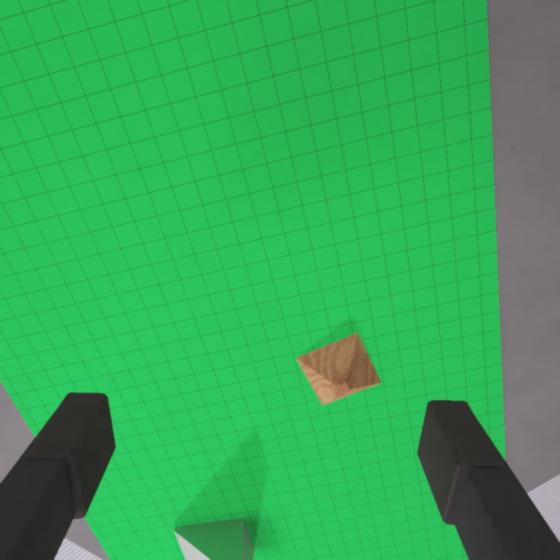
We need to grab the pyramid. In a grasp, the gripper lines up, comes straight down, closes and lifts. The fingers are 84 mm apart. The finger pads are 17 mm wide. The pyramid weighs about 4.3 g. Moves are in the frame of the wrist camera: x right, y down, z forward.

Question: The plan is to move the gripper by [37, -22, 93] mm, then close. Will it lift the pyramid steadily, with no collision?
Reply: No

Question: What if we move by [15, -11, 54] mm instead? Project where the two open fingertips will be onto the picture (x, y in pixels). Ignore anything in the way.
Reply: [202, 348] and [414, 353]

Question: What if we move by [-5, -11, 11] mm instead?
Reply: [109, 373] and [393, 379]
